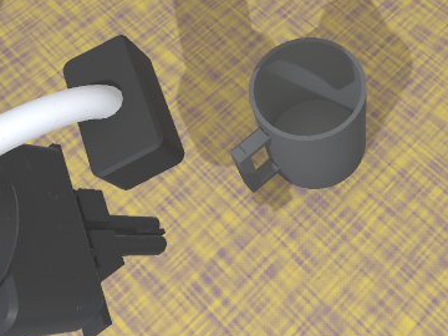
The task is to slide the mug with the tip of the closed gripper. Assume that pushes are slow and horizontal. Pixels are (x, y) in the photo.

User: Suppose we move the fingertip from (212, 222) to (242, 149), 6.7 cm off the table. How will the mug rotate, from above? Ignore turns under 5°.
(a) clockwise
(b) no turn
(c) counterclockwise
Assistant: a
